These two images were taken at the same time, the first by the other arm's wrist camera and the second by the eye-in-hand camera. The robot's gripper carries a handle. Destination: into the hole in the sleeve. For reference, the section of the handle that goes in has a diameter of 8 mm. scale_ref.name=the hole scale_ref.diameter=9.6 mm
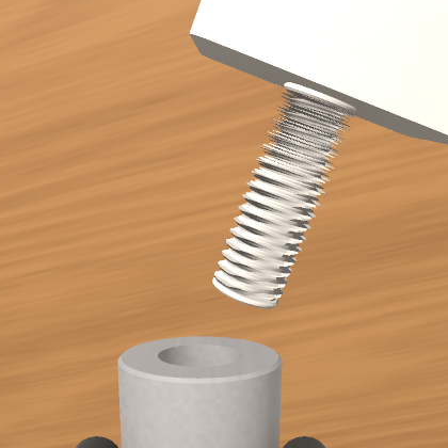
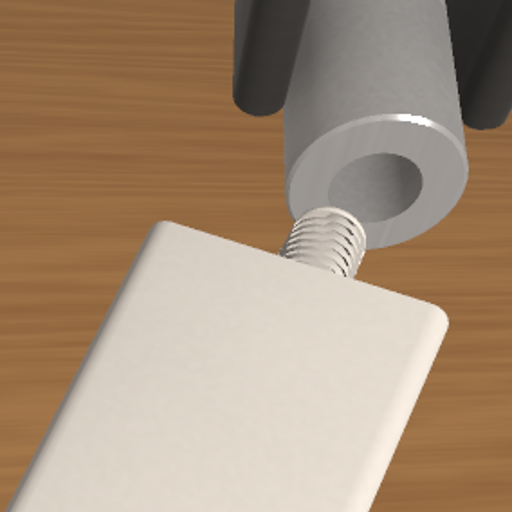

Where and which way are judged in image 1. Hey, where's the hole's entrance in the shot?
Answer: [200, 354]
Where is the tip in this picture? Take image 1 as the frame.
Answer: [244, 293]
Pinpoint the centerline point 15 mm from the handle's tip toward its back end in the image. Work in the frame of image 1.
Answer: [296, 160]
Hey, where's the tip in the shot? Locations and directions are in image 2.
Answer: [329, 238]
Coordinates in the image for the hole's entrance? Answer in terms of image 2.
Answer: [374, 189]
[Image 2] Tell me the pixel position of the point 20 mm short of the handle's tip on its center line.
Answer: [269, 364]
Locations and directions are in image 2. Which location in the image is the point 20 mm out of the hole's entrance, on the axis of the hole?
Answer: [386, 339]
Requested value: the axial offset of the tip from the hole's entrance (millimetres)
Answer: 6.9
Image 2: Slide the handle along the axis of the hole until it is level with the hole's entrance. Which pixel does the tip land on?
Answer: [326, 190]
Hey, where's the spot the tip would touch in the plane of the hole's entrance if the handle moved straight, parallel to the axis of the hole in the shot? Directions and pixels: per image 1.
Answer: [243, 353]
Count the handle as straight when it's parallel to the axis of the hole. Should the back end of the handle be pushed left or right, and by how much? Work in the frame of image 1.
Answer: Left, 19.7°
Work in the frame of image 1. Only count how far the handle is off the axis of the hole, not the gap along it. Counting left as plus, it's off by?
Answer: -4.9 mm
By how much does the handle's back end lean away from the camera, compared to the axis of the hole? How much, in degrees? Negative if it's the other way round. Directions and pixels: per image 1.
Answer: -7.2
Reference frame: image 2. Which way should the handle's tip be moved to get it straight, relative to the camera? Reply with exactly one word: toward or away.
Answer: toward
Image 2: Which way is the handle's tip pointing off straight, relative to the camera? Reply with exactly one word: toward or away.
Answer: away
